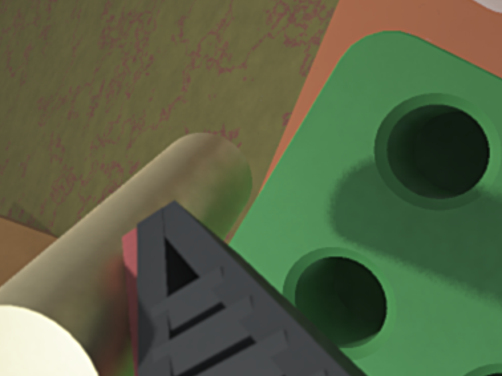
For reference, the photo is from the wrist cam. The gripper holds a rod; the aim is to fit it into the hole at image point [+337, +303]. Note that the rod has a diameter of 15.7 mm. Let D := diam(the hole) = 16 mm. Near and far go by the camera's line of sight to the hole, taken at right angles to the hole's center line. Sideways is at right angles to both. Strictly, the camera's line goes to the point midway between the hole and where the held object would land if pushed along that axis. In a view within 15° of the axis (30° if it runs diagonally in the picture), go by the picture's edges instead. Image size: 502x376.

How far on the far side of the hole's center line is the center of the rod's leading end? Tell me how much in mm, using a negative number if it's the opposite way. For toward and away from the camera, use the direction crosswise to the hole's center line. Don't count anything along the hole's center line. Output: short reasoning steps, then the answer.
Tip at (204, 179), hole at (337, 303)
Gap along the axis ≈ 20.8 mm
Pushed straight in, it lands at (247, 176)
Its miss has a component of 43.9 px further from the camera
Scale that way ≈ 5.36 px/mm
Offset = 43.9 / 5.36 = 8.2 mm
Answer: +8.2
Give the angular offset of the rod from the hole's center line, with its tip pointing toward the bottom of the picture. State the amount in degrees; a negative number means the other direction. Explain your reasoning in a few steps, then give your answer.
Tip at (204, 179)
50 mm back along its center line: (104, 293)
If it were straight, that would be at (37, 189)
The difference has a component of 118.7 px toward the bottom of the picture
At about 8.98 px/mm, that's 118.7 / 8.98 = 13.2 mm
Its tail end leans asin(13.2 / 50) = 15° that way, so its tip points toward the top of the picture
Answer: -15
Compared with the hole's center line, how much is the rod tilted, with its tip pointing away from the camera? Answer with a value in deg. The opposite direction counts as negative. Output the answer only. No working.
+4
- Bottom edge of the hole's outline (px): (353, 349)
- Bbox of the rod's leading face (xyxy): [158, 133, 252, 224]
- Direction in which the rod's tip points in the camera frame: [0.38, -0.16, 0.91]
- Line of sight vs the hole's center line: 17°
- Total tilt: 16°
